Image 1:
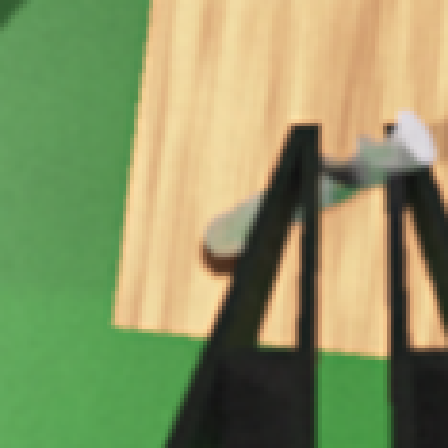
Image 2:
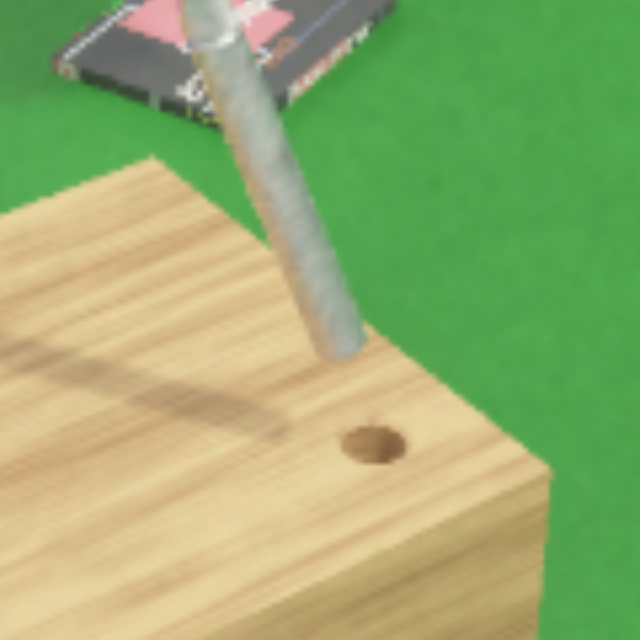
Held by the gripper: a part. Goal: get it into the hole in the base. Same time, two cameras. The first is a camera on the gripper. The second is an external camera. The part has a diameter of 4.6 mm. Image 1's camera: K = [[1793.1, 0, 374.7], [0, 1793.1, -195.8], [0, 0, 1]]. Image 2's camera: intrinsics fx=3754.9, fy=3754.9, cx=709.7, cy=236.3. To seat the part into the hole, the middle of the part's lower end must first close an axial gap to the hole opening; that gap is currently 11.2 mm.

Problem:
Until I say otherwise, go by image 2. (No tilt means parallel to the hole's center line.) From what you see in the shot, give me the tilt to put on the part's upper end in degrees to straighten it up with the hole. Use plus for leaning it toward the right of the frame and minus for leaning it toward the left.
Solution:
21°
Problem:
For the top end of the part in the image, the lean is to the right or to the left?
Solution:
left
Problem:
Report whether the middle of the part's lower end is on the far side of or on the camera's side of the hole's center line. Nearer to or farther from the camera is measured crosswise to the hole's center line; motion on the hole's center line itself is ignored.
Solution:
Camera's side
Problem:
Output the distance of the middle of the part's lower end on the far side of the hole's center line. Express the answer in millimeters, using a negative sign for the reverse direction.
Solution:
-2.1
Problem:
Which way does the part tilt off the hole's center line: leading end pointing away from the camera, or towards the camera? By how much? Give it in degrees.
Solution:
Towards, 1 degree
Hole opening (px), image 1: (223, 253)
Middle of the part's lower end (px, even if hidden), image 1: (222, 235)
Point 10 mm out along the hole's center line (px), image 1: (217, 266)
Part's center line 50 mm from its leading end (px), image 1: (343, 173)
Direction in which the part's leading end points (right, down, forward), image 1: [-0.29, 0.32, 0.90]
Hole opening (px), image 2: (374, 440)
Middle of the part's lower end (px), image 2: (343, 348)
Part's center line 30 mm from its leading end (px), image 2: (220, 49)
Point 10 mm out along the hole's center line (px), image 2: (379, 346)
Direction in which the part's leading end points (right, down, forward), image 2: [0.27, 0.80, 0.54]
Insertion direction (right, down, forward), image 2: [-0.09, 0.82, 0.57]
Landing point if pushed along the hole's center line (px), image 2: (338, 454)
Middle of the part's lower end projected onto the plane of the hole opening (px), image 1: (229, 221)
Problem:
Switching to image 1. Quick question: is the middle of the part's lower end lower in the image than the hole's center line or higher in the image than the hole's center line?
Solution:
Higher
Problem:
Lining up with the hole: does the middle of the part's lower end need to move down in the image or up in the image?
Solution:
Down
